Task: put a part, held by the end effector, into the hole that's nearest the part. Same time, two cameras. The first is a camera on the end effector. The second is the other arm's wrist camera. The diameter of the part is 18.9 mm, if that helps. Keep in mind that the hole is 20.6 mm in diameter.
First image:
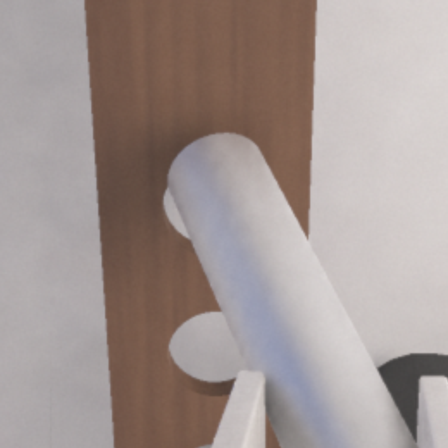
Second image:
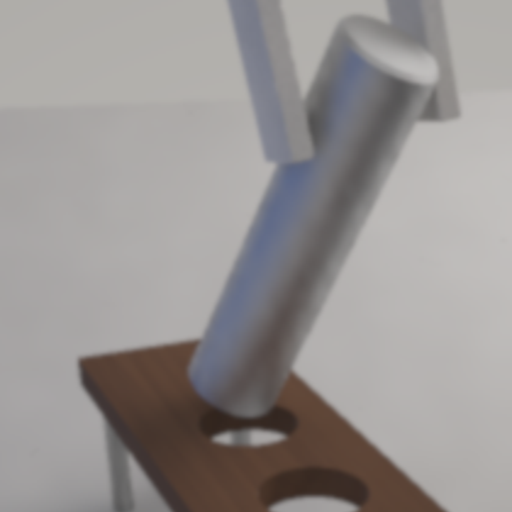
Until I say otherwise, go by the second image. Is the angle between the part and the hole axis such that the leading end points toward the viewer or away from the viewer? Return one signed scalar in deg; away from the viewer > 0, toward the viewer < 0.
15
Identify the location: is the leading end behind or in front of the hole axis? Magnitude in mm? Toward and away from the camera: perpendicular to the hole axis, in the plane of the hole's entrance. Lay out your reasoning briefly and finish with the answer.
The second image: leading end at (230, 387), hole at (248, 422)
The first image: leading end at (214, 170), hole at (215, 209)
Let g be the gap along the axis, d the offset away from the second image's camera, and s the offset to the right in the second image
s ≈ -3.2 mm
In the second image it looks 7.4 mm out along the axis: 0.91 g + 0.42 d = 7.4
In the first image it looks -7.4 mm out along the axis: 0.34 g - 0.87 d + 0.37 s = -7.4
Solving: g = 4.1 mm, d = 8.7 mm
=> behind, 8.7 mm
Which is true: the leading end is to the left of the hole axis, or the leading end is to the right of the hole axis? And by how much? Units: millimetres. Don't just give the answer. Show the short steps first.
Leading end at (230, 387), hole at (248, 422)
Gap along the axis ≈ 4.1 mm
Pushed straight in, it lands at (231, 405)
Its miss has a component of 15.8 px to the left
Scale that way ≈ 4.86 px/mm
Offset = 15.8 / 4.86 = 3.3 mm
=> left, 3.3 mm
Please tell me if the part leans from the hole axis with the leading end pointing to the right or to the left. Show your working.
Leading end at (230, 387)
50 mm back along its center line: (327, 182)
If it were straight, that would be at (218, 135)
The difference has a component of 105.1 px to the right
At about 5.48 px/mm, that's 105.1 / 5.48 = 19.2 mm
Its rear end leans asin(19.2 / 50) = 23° that way, so its leading end points to the left
=> left
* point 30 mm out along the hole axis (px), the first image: (219, 269)
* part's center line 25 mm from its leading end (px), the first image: (257, 259)
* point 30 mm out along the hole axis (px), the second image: (242, 278)
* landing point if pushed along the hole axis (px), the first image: (214, 164)
